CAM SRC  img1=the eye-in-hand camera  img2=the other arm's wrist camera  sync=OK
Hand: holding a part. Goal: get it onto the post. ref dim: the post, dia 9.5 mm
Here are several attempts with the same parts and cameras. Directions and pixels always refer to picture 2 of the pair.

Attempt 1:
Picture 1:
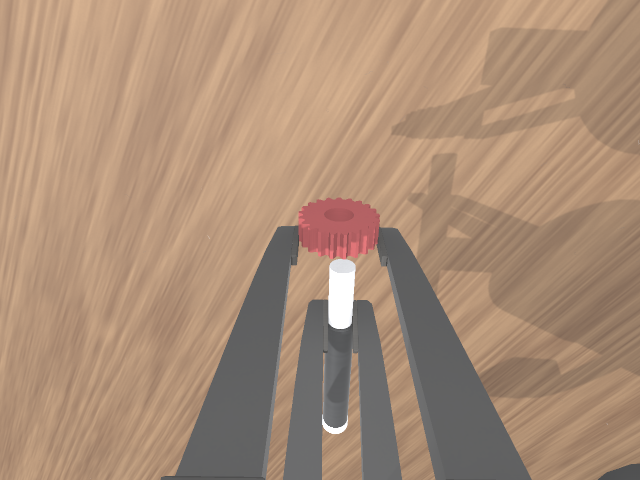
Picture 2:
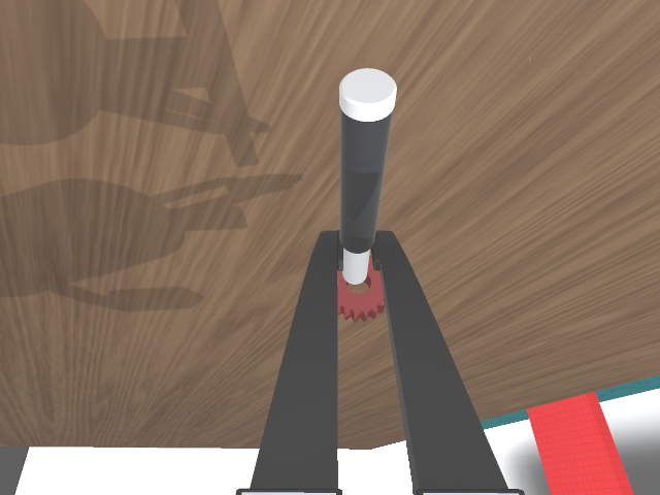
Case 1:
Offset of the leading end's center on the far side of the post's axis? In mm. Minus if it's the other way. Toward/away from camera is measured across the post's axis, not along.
1.6
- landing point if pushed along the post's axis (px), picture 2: (359, 270)
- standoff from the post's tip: 11.3 mm

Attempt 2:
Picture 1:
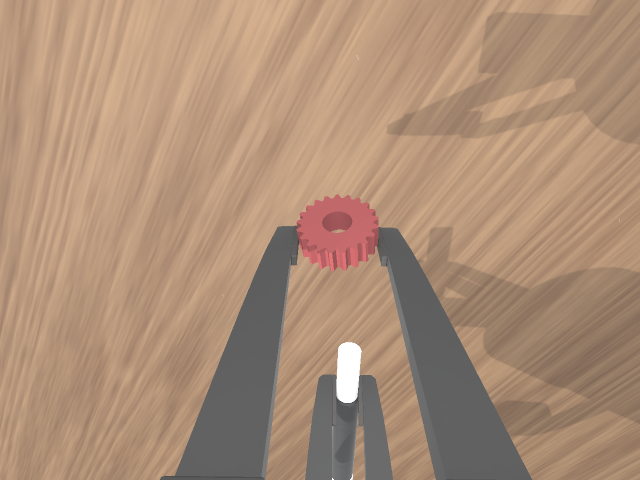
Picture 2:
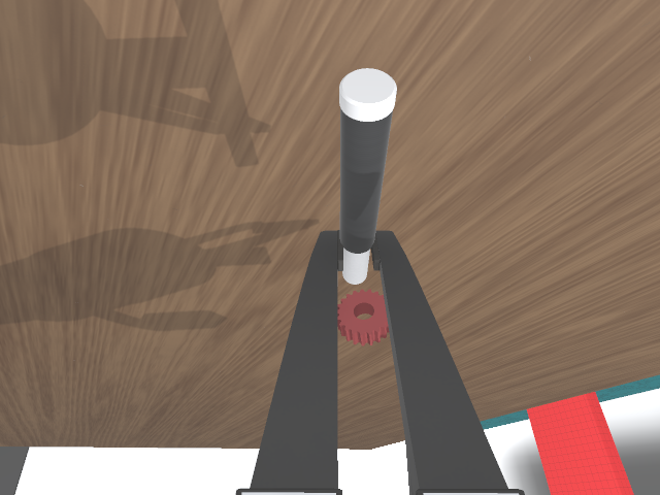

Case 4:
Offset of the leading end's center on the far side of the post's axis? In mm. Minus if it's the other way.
4.3
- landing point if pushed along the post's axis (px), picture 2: (370, 264)
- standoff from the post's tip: 50.4 mm

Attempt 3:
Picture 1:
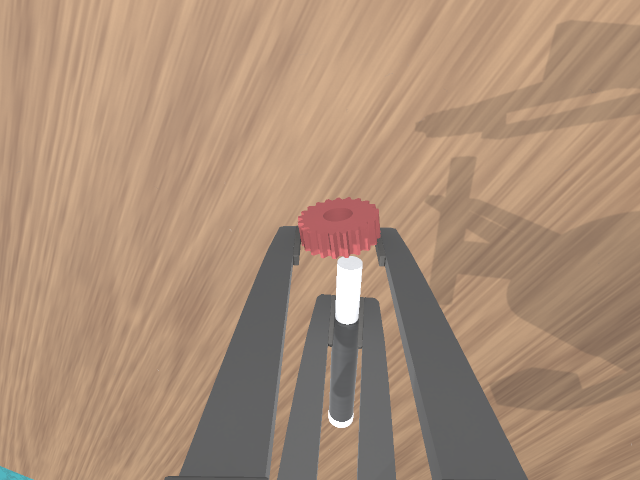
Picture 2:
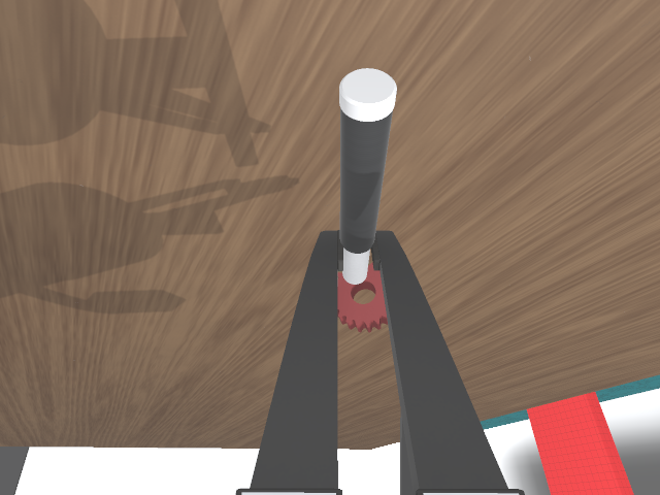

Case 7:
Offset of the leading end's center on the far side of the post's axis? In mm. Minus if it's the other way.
-2.2
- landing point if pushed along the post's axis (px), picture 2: (364, 279)
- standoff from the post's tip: 12.3 mm
